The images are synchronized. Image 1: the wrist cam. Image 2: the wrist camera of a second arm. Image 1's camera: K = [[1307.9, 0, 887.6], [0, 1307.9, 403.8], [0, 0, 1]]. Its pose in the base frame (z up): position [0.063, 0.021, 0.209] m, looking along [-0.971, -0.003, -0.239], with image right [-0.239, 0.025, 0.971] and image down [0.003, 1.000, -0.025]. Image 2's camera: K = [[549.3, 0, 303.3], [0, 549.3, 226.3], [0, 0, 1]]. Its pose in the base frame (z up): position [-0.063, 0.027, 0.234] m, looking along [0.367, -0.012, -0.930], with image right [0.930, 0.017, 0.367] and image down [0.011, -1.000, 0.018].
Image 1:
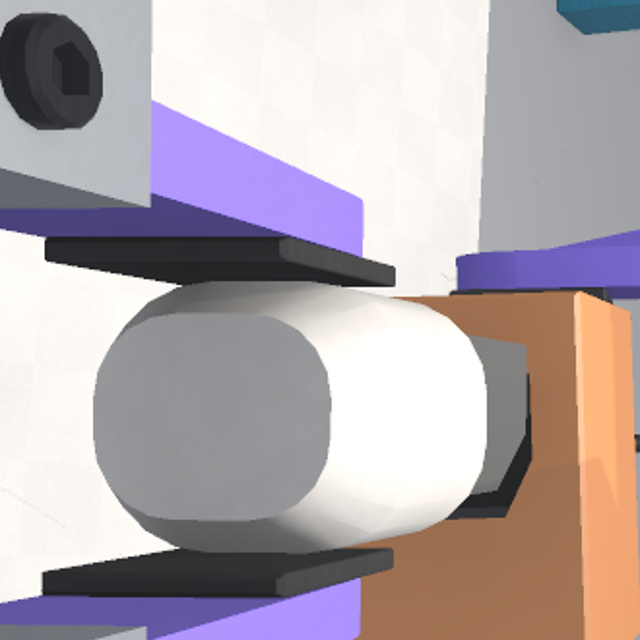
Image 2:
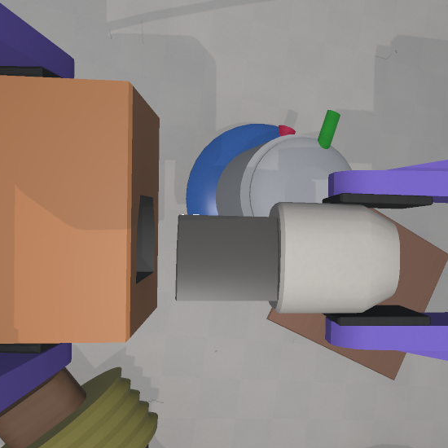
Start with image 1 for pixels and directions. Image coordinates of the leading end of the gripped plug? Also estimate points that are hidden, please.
(431, 417)

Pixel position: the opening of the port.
(436, 448)

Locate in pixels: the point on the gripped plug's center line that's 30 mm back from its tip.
(269, 417)

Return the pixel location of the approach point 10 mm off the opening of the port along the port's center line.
(401, 451)

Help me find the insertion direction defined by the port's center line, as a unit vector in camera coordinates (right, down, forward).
[-0.02, 0.00, 1.00]

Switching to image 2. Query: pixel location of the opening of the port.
(146, 236)

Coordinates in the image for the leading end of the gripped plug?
(179, 255)

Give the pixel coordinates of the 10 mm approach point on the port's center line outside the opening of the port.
(204, 237)

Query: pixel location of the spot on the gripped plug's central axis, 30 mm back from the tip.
(345, 257)

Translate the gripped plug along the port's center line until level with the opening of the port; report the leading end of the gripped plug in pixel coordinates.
(144, 254)

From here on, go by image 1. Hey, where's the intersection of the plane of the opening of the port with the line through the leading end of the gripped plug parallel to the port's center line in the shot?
(450, 417)

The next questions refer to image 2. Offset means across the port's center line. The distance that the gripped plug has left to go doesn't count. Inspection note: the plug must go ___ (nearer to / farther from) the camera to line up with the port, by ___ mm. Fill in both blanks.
Farther from, 1 mm

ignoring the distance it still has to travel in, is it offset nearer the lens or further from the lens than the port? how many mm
nearer the lens, 1 mm

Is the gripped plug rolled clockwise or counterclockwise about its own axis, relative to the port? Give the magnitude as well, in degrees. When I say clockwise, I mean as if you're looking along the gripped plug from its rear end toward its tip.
Clockwise, 2°

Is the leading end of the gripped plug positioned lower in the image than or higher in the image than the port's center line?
Lower

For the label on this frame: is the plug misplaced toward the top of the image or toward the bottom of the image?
Bottom

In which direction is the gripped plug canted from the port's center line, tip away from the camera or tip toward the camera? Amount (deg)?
Toward, 3°

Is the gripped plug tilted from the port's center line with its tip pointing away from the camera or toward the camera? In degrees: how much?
Toward, 3°
